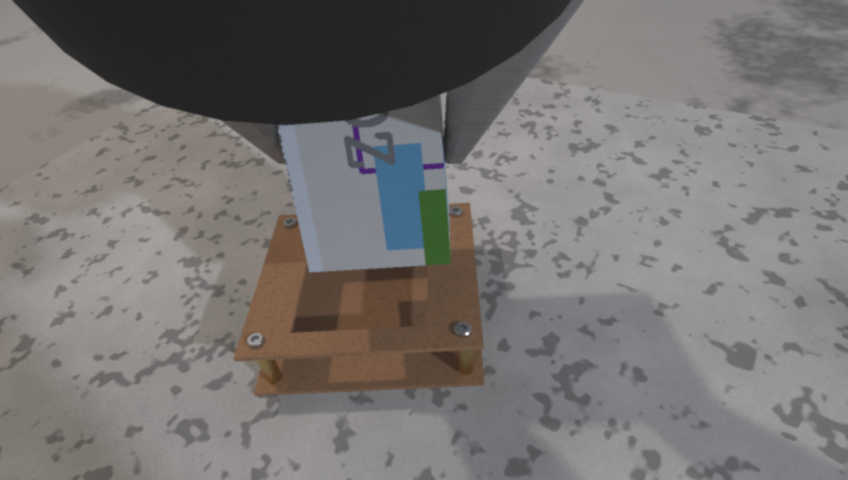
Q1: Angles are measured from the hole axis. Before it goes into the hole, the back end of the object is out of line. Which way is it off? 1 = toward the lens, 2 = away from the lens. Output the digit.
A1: 2
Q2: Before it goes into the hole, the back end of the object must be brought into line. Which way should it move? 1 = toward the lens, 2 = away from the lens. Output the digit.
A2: 1
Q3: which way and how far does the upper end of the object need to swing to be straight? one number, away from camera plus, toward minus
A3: -15°
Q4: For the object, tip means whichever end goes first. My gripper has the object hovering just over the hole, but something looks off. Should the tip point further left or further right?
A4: Further right.
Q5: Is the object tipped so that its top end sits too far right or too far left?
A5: right
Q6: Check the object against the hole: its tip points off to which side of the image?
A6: Left
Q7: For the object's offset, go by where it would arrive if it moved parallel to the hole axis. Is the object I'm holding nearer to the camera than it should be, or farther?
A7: It's nearer than it should be.
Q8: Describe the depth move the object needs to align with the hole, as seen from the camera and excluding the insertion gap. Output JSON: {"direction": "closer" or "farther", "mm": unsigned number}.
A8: {"direction": "farther", "mm": 5.4}
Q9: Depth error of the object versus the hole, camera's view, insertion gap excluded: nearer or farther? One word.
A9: nearer
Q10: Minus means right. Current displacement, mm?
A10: -9.3 mm
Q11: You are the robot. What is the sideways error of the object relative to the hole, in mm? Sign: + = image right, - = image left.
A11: +9.3 mm
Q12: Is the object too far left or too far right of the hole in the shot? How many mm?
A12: Right, 9.3 mm
